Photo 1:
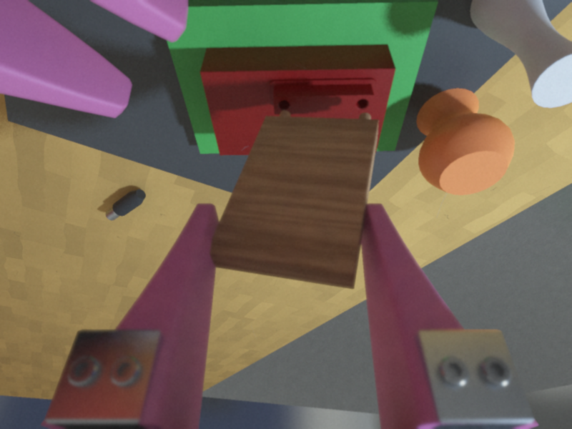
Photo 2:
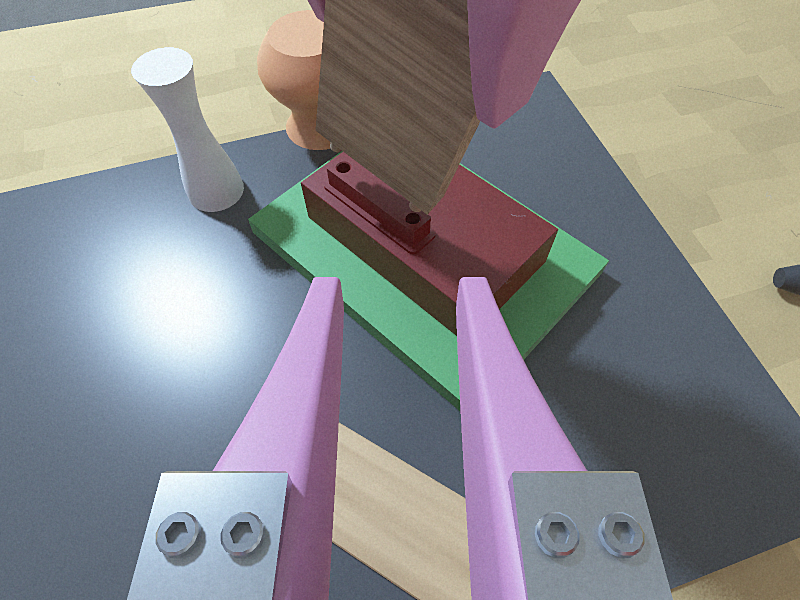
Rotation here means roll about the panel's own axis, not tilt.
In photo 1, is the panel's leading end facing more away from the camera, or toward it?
Away
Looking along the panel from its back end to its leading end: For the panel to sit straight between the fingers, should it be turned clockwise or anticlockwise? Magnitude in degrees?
9° clockwise
